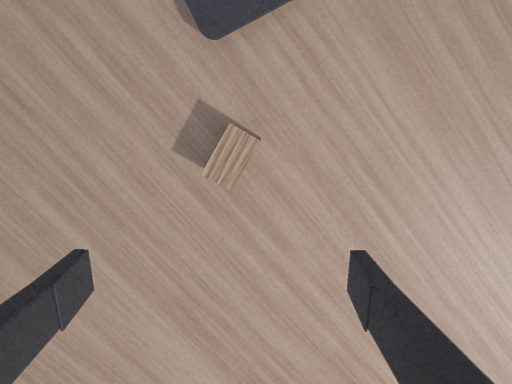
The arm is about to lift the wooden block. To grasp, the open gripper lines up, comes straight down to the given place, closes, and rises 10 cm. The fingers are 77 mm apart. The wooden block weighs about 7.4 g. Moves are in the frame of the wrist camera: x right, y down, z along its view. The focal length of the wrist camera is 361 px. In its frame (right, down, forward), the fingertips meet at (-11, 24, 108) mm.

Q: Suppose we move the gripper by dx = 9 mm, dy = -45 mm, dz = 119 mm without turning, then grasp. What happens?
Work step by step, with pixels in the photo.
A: Open fingertips: (191, 158) and (313, 158)
Their height above the table: 11 mm
Way in: clear.
The fingers overlap it by 4 mm from their tips.
Width at the pads: 23 mm
Once gripped, the pads press on it head-on.
Weight: about 7.4 g
Center of mass: (231, 155), 1 mm horizontally from the middle of where it's gripped
The pads can hold that.
Answer: It's held firmly, and lifts cleanly.

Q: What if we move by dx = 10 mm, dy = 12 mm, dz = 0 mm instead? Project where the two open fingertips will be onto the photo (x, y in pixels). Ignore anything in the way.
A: (124, 311) and (380, 311)

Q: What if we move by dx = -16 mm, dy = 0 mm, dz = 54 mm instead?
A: (110, 244) and (282, 244)

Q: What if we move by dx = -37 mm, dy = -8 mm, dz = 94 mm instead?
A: (102, 218) and (240, 219)

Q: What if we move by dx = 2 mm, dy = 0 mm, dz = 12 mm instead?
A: (112, 262) and (343, 262)

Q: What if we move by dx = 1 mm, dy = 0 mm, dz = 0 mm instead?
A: (95, 270) and (352, 270)

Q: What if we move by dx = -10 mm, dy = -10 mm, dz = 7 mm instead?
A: (70, 233) and (311, 233)

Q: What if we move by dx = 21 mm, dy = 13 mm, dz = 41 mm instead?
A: (188, 280) and (374, 281)
